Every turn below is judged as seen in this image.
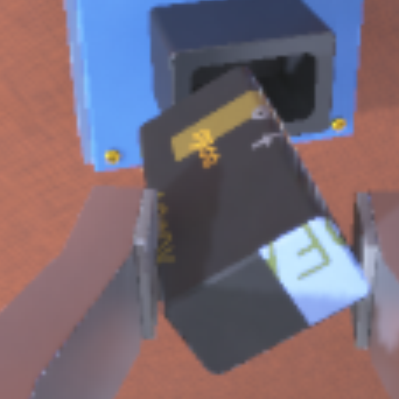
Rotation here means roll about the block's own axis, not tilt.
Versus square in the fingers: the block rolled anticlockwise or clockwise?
anticlockwise
